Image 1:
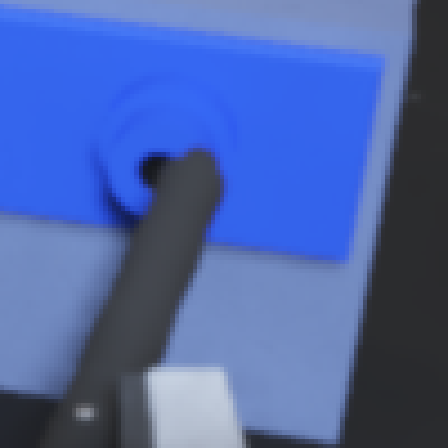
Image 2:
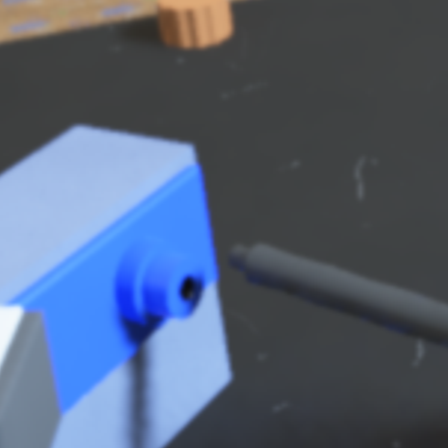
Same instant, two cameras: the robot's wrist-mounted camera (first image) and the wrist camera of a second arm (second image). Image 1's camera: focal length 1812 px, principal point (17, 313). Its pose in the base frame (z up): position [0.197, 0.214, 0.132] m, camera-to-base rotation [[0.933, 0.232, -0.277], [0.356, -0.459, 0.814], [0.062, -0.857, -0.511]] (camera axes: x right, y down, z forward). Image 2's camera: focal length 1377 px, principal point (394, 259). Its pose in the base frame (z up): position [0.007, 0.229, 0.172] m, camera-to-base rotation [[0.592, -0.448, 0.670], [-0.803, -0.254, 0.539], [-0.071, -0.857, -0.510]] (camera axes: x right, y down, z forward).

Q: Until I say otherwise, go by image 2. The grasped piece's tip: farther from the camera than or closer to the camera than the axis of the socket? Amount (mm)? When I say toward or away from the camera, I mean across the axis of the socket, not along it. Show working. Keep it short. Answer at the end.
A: Image 2: tip at (234, 256), socket at (186, 288)
Image 1: tip at (200, 163), socket at (159, 172)
Let g be the gap along the axis, d the offset away from image 2's camera, and s the offset downward in image 2
s ≈ -7.6 mm
In image 2 it looks 7.1 mm out along the axis: 0.84 g + 0.55 d + 0.01 s = 7.1
In image 1 it looks 4.0 mm across the axis (right is positive): 0.89 d - 0.45 s = 4.0
Solving: g = 8.1 mm, d = 0.7 mm
Answer: farther, 0.7 mm

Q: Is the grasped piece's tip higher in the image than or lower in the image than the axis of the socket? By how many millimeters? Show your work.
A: Tip at (234, 256), socket at (186, 288)
Gap along the axis ≈ 8.1 mm
Pushed straight in, it lands at (197, 248)
Its miss has a component of 41.3 px up in the image
Scale that way ≈ 5.41 px/mm
Offset = 41.3 / 5.41 = 7.6 mm
Answer: higher, 7.6 mm

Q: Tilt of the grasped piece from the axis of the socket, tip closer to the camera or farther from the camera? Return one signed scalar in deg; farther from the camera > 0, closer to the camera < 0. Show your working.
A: If it were straight, the grasped piece would be seen about 59° from end-on
It's seen about 58° from end-on
Its back end leans 59 - 58 = 1° closer to the camera, so its tip points farther from the camera
Answer: 1

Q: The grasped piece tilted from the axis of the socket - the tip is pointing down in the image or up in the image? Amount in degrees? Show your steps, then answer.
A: Tip at (234, 256)
30 mm back along its center line: (375, 302)
If it were straight, that would be at (380, 286)
The difference has a component of 16.6 px down in the image
At about 5.77 px/mm, that's 16.6 / 5.77 = 2.9 mm
Its back end leans asin(2.9 / 30) = 6° that way, so its tip points up in the image
Answer: up, 6°
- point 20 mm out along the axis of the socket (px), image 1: (134, 254)
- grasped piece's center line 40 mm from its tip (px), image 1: (116, 370)
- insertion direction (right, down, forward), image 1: [0.20, -0.49, 0.85]
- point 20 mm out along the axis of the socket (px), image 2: (279, 309)
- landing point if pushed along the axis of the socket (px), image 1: (209, 132)
